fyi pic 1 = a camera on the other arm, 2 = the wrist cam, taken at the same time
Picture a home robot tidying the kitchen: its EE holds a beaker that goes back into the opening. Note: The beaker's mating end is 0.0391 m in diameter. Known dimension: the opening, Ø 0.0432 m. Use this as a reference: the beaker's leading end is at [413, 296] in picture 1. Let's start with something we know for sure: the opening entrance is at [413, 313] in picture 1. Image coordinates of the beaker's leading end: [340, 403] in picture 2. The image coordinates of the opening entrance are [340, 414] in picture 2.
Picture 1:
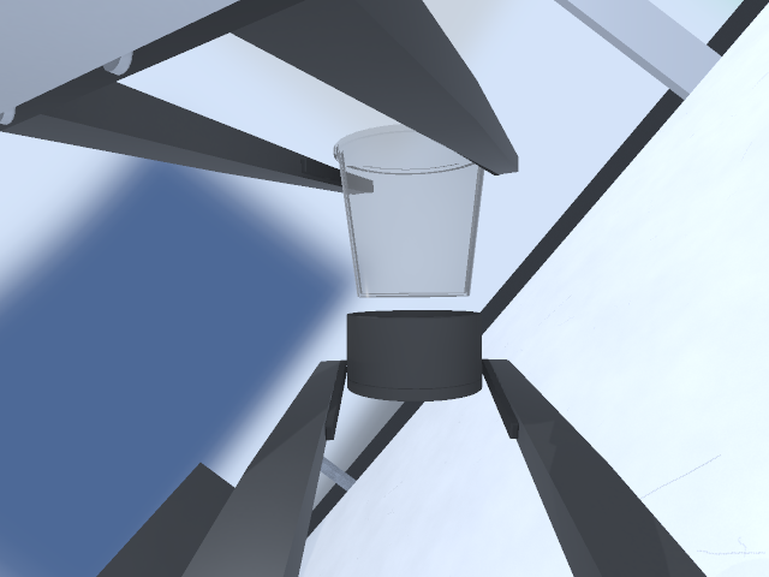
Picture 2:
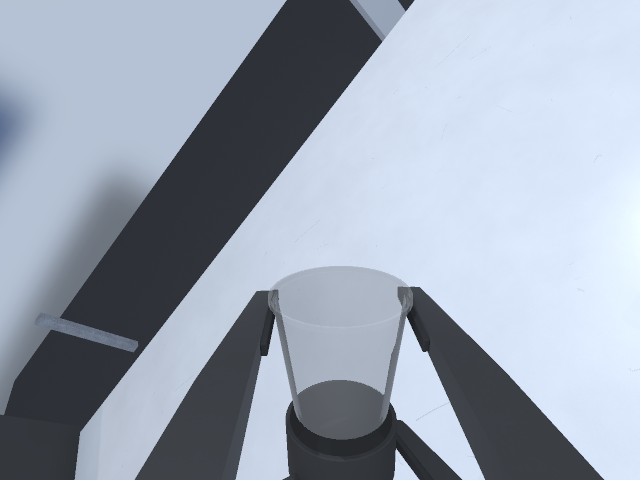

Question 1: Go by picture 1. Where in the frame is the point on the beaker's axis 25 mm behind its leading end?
[412, 224]

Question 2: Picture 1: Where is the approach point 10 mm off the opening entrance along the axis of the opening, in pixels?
[412, 284]

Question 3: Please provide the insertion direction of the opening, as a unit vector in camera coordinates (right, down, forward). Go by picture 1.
[0.01, 1.00, 0.00]

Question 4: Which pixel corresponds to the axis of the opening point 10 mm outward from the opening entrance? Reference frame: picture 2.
[340, 394]

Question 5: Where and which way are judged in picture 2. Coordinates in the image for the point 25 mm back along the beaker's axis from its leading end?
[340, 351]

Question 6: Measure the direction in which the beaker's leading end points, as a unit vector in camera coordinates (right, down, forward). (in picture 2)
[0.02, 0.95, 0.30]

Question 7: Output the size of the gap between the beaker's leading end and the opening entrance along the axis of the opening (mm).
5.9

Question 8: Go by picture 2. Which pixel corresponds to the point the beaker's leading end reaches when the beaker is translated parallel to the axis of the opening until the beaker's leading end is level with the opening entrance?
[341, 414]

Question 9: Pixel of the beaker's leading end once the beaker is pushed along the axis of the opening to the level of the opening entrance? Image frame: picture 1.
[413, 313]

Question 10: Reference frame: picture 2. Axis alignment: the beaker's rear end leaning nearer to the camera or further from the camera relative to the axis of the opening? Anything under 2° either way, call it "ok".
ok

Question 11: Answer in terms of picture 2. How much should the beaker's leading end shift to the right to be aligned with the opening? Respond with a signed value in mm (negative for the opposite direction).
-0.1
